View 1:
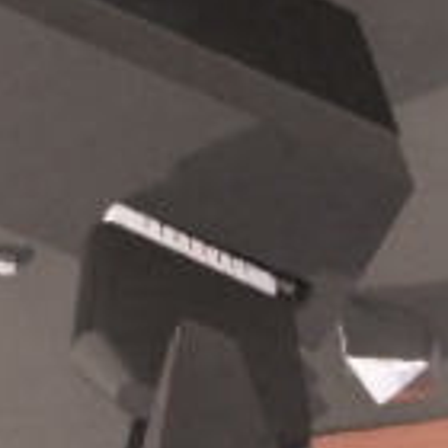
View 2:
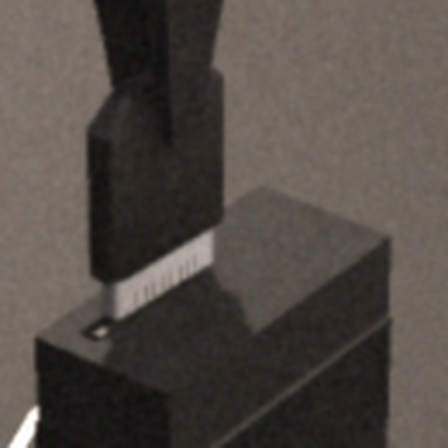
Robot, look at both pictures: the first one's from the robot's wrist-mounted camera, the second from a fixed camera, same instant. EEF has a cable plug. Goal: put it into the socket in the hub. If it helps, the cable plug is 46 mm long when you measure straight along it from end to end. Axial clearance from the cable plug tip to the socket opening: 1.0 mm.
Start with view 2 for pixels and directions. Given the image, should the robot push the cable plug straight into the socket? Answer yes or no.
No. Twist the cable plug 3 degrees counterclockwise, as seen from its rear end. Move the cable plug 0.0043 m left and 0.0052 m toward the camera. Then guide it straight in.

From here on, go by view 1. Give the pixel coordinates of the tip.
(189, 252)

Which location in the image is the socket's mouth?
(229, 266)

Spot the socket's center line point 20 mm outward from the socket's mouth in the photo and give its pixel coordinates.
(234, 332)

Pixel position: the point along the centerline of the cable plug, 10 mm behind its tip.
(190, 284)

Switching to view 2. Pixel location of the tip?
(157, 286)

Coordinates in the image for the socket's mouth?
(135, 305)

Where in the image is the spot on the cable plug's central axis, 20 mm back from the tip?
(156, 195)

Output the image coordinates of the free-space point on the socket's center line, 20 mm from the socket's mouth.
(133, 214)

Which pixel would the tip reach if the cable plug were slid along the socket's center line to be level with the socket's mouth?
(157, 290)

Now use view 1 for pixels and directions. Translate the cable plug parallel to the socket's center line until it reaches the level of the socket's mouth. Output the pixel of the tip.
(189, 249)
